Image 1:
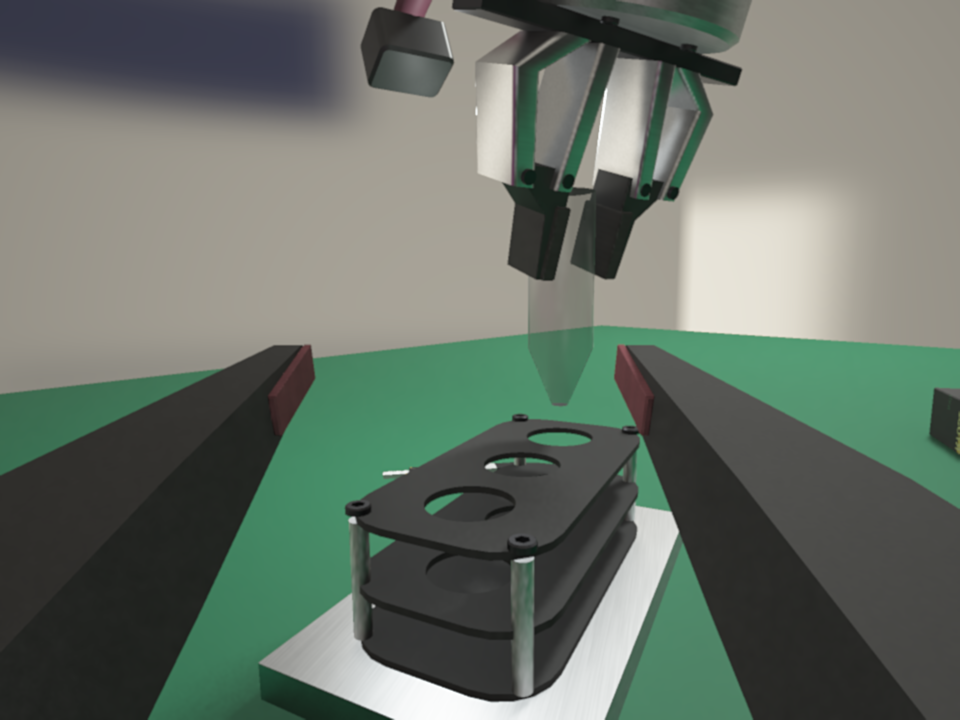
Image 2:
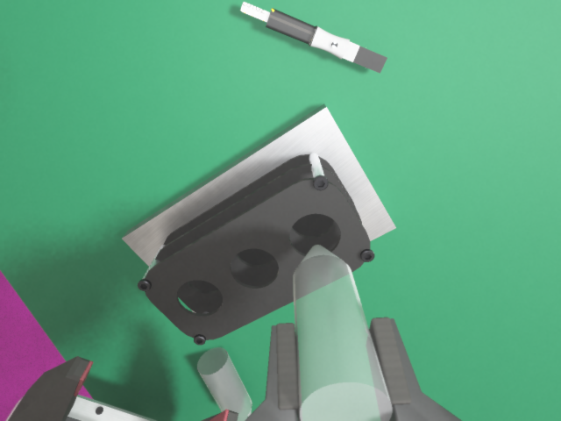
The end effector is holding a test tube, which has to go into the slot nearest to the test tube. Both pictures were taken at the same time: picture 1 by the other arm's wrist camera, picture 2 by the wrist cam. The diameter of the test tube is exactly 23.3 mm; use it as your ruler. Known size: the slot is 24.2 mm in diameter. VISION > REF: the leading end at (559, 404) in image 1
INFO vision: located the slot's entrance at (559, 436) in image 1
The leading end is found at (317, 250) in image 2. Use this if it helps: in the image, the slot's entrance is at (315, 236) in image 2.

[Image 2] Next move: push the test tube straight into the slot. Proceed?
Yes. It's lined up and straight, so push it straight in.
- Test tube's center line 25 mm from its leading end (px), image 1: (560, 336)
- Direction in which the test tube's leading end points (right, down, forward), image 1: [0.01, 0.99, 0.15]
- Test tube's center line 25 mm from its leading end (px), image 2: (323, 286)
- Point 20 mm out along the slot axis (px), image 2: (319, 260)
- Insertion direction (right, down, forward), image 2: [0.01, -0.45, 0.89]
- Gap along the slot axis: 11.9 mm
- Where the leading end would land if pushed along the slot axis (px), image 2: (315, 236)
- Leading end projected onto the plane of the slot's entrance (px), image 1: (559, 436)
